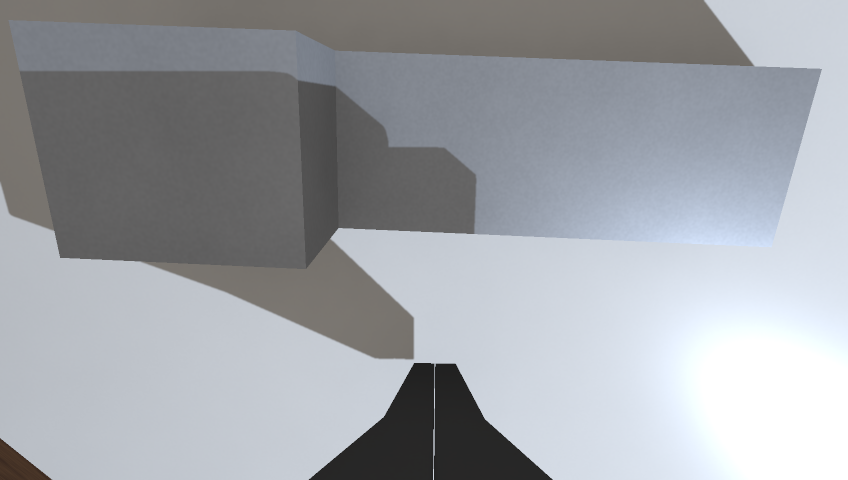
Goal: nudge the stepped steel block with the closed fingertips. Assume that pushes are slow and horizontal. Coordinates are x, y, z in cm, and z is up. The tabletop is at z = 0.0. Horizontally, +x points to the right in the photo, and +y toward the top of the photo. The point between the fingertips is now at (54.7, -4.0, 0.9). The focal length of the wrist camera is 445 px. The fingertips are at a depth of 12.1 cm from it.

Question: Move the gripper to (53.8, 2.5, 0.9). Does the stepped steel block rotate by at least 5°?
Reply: No

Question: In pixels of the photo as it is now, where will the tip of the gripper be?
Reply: (395, 139)

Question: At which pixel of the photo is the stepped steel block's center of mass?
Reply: (393, 145)

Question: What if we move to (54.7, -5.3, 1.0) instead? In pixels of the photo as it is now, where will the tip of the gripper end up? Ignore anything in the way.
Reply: (434, 426)
